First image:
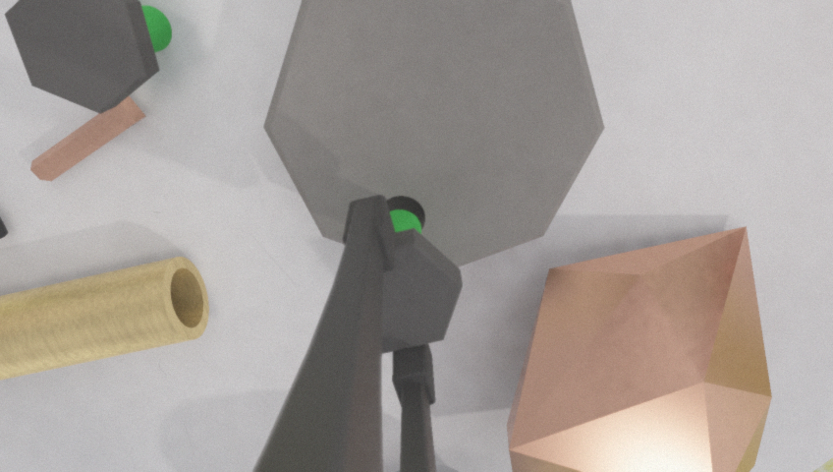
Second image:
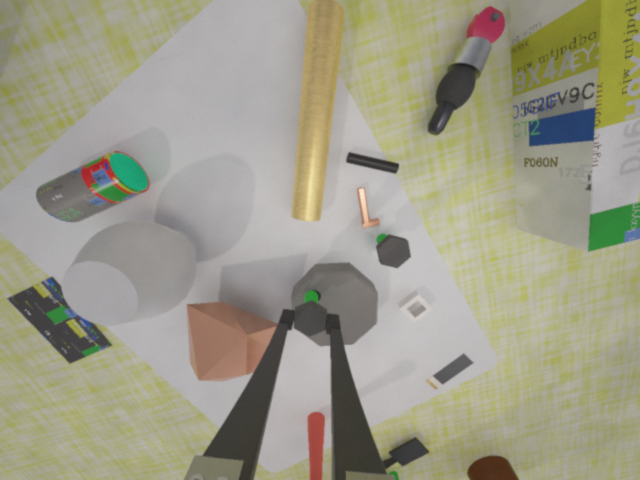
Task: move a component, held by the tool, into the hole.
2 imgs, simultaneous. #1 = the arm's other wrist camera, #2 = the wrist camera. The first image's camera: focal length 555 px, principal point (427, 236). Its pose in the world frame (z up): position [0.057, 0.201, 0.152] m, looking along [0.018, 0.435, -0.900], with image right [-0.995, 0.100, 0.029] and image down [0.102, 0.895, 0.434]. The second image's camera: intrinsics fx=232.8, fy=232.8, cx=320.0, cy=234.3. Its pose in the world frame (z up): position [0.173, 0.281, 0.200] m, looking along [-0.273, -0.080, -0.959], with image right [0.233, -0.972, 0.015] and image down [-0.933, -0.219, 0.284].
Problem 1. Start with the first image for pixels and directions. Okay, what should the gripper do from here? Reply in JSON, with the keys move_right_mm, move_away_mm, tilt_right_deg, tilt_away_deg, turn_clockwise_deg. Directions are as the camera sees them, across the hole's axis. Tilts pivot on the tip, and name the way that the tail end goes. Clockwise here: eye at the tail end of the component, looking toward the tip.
{"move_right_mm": 0.3, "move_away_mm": -2.5, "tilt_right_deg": 0, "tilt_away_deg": 0, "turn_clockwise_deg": 0}
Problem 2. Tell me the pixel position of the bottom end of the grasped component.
(399, 229)
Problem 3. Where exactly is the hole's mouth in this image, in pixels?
(401, 218)
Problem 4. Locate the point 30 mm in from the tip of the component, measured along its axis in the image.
(397, 291)
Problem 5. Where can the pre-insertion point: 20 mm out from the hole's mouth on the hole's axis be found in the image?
(400, 254)
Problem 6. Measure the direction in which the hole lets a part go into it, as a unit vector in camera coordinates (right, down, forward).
[-0.03, -0.43, 0.90]
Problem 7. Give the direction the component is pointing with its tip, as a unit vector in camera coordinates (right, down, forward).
[-0.03, -0.43, 0.90]
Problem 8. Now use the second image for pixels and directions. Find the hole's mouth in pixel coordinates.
(313, 296)
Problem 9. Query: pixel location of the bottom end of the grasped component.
(311, 296)
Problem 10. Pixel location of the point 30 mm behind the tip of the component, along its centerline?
(310, 318)
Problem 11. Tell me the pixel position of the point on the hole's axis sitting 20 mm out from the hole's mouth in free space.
(313, 310)
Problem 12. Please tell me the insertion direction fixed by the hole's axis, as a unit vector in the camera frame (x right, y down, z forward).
[-0.02, -0.28, 0.96]
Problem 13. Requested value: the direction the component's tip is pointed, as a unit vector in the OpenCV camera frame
[-0.02, -0.28, 0.96]
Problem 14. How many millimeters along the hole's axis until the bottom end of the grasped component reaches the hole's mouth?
1.7 mm
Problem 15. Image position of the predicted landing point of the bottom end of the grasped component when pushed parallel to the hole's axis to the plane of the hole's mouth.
(311, 295)
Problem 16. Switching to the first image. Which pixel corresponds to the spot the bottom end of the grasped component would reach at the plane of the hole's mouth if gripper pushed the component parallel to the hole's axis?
(399, 227)
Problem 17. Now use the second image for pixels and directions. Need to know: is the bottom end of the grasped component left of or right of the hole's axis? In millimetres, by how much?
Left, 2.2 mm
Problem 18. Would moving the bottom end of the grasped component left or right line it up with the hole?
Right
